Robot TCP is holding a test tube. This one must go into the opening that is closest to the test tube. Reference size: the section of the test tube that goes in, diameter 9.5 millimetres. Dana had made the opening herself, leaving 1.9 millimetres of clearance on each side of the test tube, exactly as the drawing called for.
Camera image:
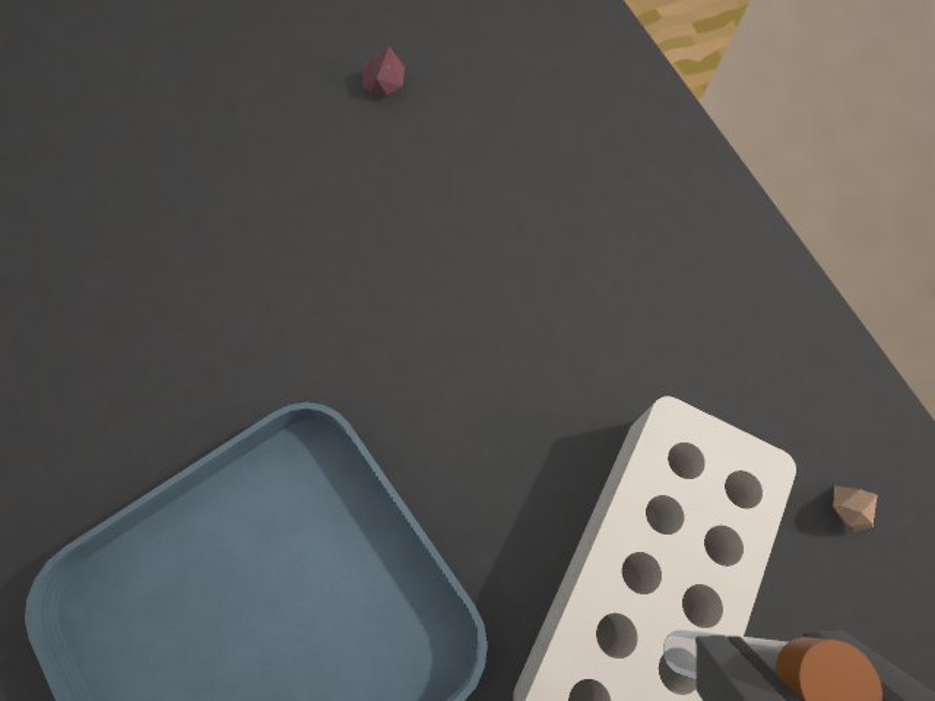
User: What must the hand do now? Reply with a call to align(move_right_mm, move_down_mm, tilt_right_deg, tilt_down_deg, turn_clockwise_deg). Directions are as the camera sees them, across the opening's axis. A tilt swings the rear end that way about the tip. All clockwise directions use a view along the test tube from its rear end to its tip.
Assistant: align(-0.4, -0.9, 0, 0, 0)
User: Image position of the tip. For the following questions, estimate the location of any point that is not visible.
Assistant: (682, 651)
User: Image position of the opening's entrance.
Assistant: (616, 635)
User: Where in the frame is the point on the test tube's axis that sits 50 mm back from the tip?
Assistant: (795, 675)
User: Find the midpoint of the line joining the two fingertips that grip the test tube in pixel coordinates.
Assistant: (770, 661)
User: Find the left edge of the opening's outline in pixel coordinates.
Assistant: (596, 635)
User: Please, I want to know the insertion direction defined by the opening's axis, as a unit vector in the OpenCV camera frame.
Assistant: [-0.03, 0.38, 0.92]
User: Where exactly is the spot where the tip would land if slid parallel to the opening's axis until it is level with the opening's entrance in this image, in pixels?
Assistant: (618, 638)
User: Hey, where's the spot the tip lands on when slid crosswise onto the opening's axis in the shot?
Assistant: (679, 647)
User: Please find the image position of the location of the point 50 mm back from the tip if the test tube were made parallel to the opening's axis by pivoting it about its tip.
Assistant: (793, 674)
